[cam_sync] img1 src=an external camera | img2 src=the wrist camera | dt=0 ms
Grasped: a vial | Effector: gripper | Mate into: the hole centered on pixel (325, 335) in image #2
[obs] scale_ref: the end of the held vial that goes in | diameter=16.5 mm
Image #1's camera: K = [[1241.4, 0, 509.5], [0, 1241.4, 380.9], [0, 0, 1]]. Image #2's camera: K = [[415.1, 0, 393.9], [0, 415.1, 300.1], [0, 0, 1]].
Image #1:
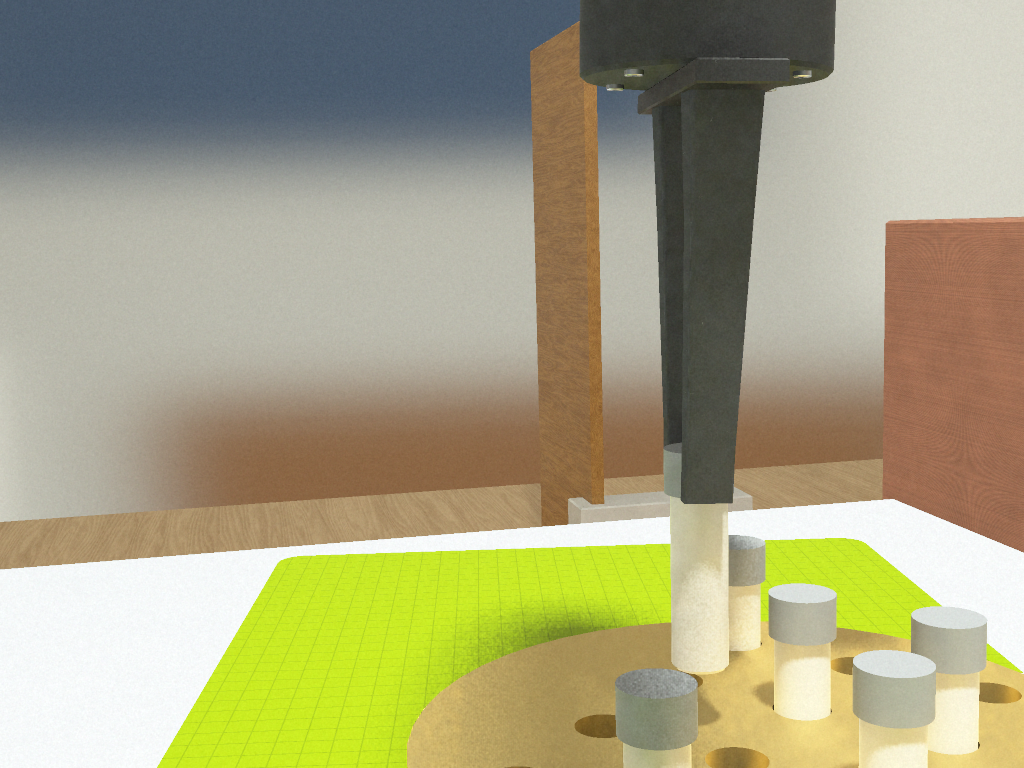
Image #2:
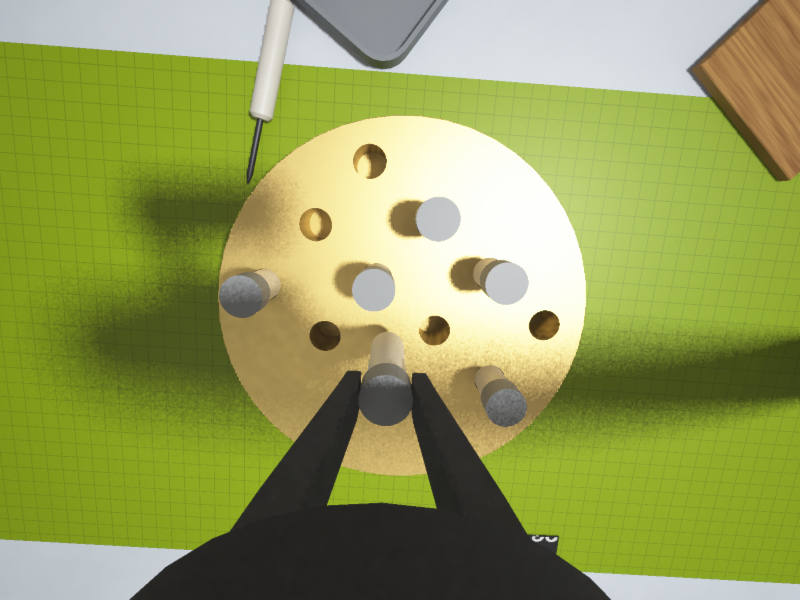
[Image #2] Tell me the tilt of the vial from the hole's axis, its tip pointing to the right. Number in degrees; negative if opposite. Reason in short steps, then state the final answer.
Tip at (387, 346)
50 mm back along its center line: (386, 385)
If it were straight, that would be at (386, 385)
The difference has a component of 0.0 px to the right
At about 2.53 px/mm, that's 0.0 / 2.53 = 0.0 mm
Its back end leans asin(0.0 / 50) = 0° that way
Answer: 0

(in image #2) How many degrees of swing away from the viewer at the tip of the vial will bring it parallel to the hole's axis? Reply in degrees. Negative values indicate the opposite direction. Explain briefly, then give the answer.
Tip at (387, 346)
50 mm back along its center line: (386, 385)
If it were straight, that would be at (386, 385)
The difference has a component of 0.0 px away from the viewer
At about 2.4 px/mm, that's 0.0 / 2.4 = 0.0 mm
Its back end leans asin(0.0 / 50) = 0° that way
Answer: 0
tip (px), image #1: (700, 665)
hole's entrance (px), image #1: (675, 680)
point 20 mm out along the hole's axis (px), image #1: (675, 620)
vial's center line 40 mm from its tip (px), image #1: (699, 530)
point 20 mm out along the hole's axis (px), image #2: (318, 346)
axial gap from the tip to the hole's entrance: 17.7 mm
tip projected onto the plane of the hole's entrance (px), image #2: (387, 336)
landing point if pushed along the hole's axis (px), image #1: (700, 723)

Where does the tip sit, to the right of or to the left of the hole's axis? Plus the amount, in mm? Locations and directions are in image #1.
right, 7.4 mm

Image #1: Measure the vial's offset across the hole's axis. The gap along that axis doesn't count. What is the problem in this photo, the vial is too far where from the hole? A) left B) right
B
